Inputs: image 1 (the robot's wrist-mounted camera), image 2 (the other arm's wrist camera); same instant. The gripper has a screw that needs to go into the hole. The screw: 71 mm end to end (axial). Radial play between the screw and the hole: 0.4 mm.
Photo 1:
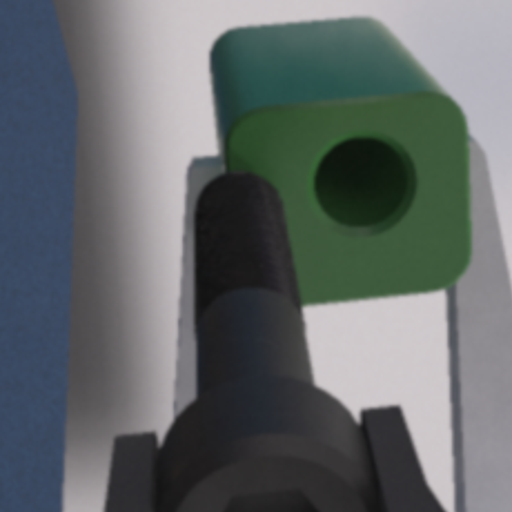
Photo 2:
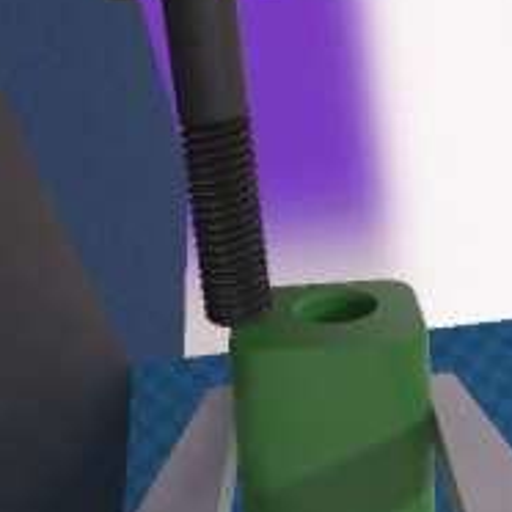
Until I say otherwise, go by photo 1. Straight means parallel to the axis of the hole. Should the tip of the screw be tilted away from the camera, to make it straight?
Yes

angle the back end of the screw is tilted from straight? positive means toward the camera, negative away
-3°

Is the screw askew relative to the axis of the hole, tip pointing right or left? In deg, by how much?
2 deg right

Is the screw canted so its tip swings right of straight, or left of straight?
Right
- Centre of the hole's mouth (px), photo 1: (362,184)
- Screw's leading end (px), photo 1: (238,210)
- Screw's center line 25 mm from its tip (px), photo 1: (246,293)
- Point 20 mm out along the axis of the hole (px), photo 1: (386,234)
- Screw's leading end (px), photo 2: (239,312)
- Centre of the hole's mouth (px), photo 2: (335,305)
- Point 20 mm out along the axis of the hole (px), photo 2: (328,195)
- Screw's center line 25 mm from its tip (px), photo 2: (221,175)
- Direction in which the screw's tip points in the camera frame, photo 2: [0.09, 0.95, 0.31]
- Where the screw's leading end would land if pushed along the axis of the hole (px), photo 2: (239,315)
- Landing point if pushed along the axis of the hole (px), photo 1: (238,209)
